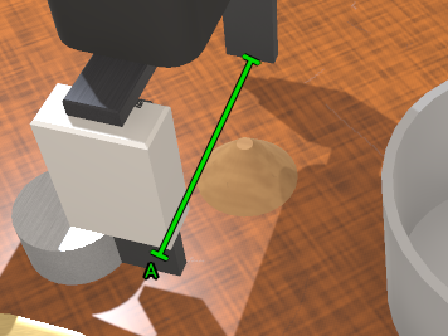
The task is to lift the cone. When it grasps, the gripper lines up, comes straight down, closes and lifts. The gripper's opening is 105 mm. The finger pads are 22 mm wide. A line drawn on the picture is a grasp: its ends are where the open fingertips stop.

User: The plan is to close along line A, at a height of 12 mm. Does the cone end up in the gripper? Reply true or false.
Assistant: false
